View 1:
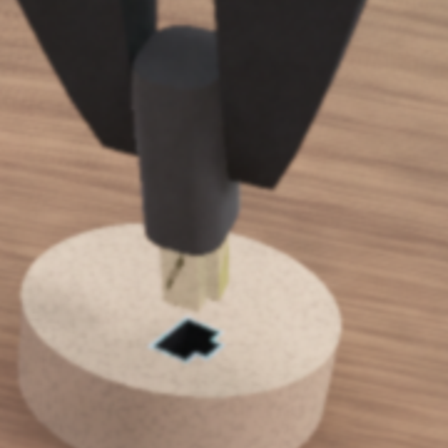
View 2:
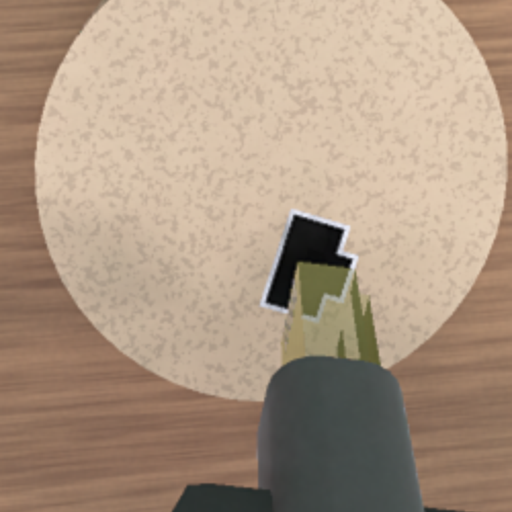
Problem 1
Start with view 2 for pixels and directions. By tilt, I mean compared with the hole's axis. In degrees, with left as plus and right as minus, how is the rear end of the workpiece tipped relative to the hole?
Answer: +9°

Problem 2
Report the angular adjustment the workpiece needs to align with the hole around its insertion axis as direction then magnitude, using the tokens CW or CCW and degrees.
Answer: CW 10

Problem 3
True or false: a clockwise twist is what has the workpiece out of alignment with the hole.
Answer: False

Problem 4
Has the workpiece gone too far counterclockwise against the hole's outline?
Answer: Yes

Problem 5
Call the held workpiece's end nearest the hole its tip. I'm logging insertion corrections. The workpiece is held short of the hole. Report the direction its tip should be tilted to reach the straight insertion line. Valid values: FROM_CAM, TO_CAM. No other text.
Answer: FROM_CAM

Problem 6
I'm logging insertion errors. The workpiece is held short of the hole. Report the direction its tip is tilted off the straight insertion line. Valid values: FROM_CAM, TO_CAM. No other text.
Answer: TO_CAM

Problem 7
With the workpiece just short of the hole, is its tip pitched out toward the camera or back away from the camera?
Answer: Out toward the camera
